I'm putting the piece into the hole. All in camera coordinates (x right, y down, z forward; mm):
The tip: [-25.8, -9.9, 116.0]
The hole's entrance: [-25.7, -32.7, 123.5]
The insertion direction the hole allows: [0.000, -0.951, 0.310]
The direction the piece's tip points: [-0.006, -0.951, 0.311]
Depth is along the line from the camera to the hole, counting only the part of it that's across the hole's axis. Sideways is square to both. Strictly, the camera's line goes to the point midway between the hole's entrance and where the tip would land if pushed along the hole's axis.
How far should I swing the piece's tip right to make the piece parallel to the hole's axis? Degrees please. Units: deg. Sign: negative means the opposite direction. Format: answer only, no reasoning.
0
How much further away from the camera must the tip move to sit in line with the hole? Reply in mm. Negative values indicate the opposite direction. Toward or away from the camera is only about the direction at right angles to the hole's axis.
0
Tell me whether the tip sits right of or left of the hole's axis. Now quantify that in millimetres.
0 mm
